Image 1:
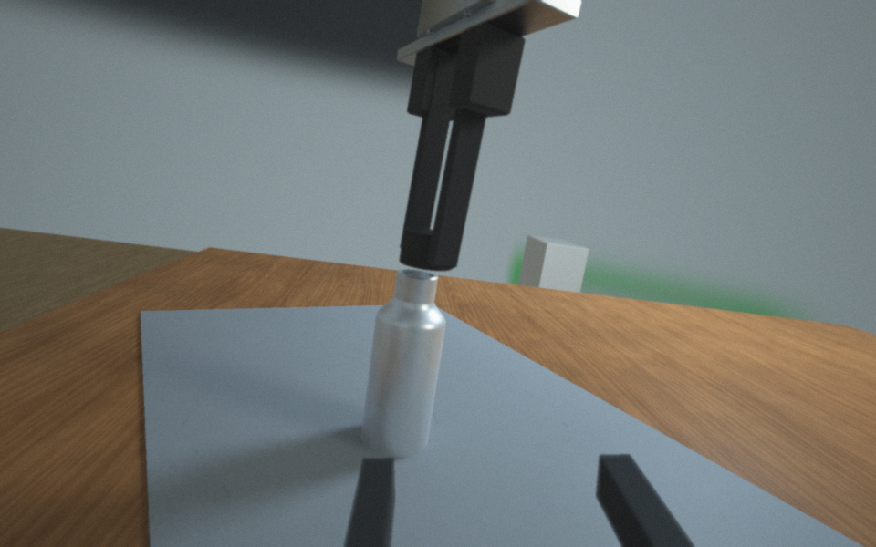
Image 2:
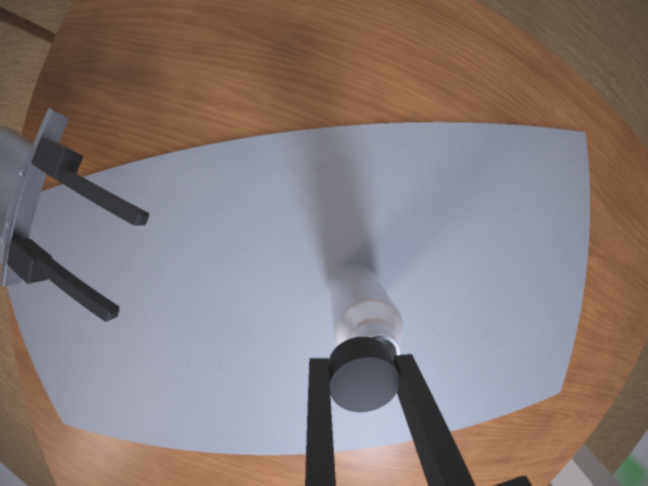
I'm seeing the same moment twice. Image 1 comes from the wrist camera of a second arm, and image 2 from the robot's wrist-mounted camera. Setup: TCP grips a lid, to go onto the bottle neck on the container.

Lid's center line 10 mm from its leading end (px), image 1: (428, 243)
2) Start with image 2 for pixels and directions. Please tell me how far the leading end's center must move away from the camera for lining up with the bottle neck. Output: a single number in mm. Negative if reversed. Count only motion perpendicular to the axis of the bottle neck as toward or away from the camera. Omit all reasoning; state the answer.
+3
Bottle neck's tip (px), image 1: (417, 273)
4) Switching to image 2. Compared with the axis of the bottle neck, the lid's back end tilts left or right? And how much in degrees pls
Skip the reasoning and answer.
0 degrees
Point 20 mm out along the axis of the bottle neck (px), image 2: (387, 383)
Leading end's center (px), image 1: (425, 264)
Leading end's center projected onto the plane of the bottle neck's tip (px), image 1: (423, 277)
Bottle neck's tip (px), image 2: (377, 355)
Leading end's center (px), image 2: (359, 363)
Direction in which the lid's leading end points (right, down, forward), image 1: [-0.15, 0.97, 0.19]
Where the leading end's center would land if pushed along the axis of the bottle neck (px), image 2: (357, 355)
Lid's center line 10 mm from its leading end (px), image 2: (363, 377)
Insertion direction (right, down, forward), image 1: [-0.14, 0.97, 0.19]
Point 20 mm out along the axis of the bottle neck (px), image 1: (423, 232)
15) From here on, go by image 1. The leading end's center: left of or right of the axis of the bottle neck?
Right
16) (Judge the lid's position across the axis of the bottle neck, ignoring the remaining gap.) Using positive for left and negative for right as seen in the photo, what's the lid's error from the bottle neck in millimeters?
-3 mm
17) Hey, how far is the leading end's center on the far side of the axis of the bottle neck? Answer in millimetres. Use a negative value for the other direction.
-8
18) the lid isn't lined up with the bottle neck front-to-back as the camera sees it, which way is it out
forward, toward the camera
